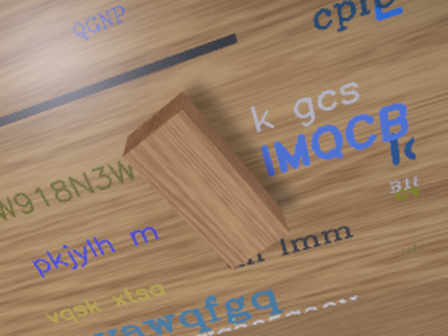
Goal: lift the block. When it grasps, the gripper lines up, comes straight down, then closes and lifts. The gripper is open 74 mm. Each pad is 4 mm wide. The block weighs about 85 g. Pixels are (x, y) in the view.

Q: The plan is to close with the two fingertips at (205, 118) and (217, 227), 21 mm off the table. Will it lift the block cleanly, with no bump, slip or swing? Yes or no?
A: No
